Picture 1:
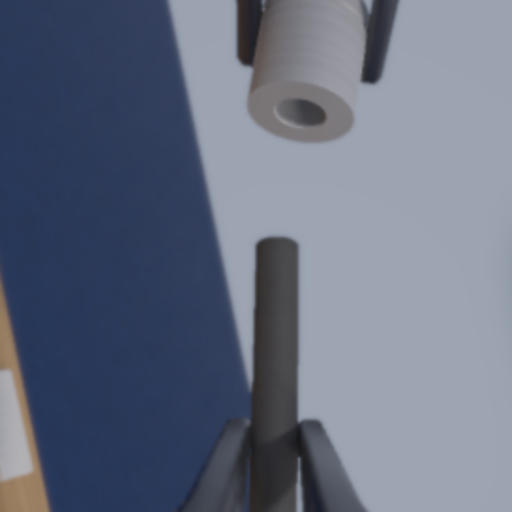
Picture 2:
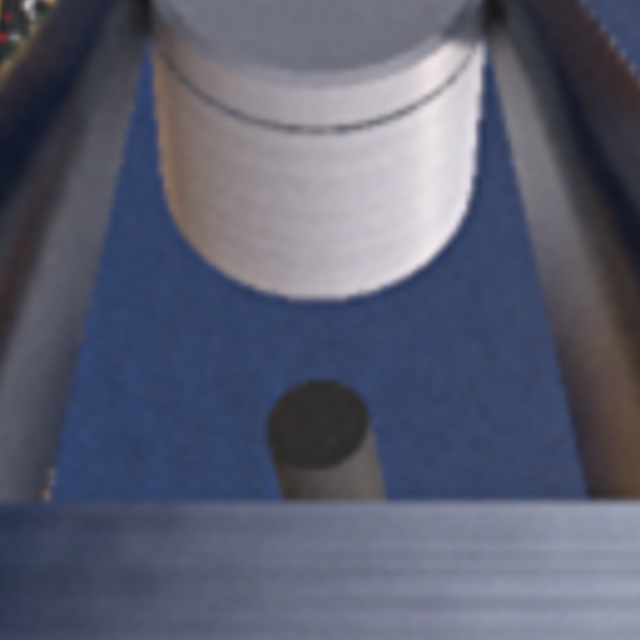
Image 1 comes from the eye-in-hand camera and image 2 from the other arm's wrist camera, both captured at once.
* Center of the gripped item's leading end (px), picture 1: (277, 246)
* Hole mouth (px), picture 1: (300, 114)
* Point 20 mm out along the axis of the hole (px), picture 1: (285, 204)
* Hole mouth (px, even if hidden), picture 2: (317, 162)
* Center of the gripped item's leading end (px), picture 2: (317, 424)
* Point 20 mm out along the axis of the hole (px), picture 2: (317, 312)
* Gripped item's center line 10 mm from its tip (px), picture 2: (333, 492)
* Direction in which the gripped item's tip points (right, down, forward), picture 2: [-0.14, -0.74, -0.66]
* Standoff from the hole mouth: 30.5 mm
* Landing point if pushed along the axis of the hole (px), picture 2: (317, 209)
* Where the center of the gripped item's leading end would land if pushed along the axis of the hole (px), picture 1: (300, 103)
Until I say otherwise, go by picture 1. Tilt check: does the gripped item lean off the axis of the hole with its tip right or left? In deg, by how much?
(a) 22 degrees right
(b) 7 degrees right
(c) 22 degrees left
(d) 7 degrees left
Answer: d
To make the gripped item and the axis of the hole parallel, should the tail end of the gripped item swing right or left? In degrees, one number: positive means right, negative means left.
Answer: -7
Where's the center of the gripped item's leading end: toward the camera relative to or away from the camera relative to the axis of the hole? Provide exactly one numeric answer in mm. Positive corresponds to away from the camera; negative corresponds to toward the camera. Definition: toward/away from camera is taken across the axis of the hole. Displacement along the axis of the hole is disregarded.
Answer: -3.9
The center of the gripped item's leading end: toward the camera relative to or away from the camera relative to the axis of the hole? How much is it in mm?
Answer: Toward, 3.9 mm
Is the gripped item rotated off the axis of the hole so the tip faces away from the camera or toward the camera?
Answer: Away
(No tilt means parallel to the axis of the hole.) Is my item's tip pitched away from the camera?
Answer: Yes.
